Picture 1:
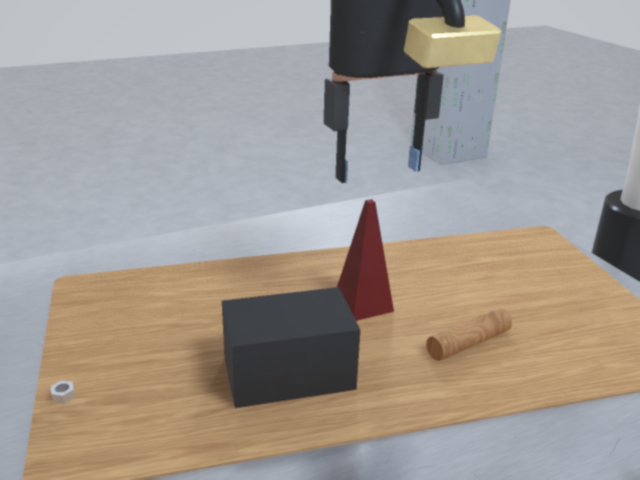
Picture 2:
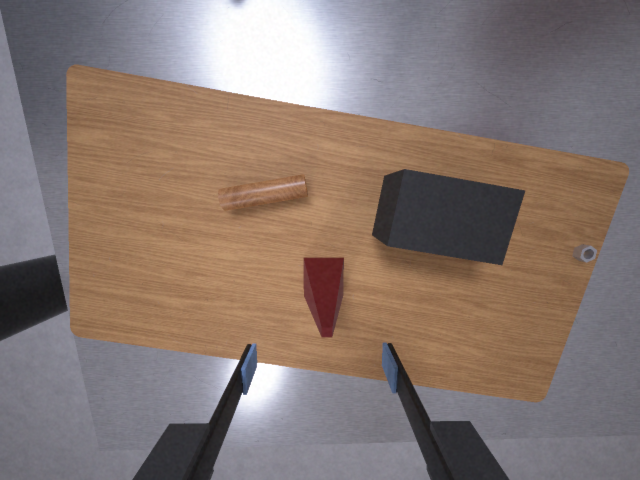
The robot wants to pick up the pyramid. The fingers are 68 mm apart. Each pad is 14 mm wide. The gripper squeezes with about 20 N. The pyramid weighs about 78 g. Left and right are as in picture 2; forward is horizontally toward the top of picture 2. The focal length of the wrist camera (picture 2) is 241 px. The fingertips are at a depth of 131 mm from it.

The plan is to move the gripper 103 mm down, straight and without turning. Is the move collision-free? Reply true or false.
true

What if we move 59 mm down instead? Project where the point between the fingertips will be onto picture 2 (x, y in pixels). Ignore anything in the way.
[319, 306]

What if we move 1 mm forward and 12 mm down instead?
[319, 339]

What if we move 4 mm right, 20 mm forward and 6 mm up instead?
[327, 325]

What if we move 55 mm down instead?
[319, 308]

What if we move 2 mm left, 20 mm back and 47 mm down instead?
[316, 338]

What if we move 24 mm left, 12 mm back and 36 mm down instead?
[284, 336]

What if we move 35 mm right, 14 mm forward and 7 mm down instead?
[381, 323]
